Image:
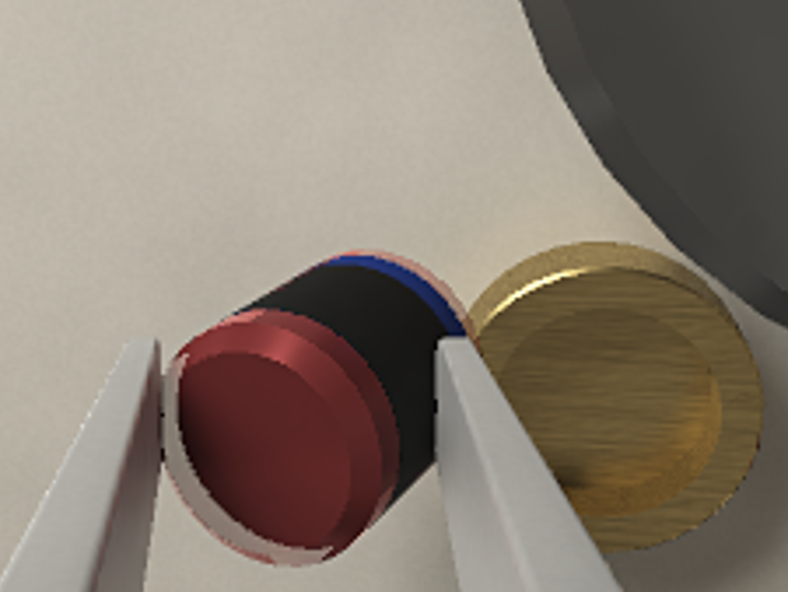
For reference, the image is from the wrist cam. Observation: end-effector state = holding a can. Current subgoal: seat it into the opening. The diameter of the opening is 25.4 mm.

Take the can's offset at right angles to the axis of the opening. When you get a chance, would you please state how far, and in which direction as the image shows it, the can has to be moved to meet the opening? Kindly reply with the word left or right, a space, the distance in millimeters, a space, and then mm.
right 22.4 mm
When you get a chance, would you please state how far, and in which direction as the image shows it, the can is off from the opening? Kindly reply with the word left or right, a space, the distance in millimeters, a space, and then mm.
left 22.4 mm
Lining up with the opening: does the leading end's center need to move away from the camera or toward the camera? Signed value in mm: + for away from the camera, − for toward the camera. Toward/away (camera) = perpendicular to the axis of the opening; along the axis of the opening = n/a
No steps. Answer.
15.5
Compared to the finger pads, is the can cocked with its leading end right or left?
right
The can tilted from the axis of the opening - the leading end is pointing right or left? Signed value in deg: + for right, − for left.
22
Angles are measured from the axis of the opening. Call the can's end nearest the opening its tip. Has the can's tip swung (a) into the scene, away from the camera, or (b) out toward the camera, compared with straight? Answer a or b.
a
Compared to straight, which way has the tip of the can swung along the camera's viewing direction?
Away from the camera
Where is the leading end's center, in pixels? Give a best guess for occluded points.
x=387, y=350
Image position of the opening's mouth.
x=605, y=414
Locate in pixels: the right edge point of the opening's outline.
x=721, y=406
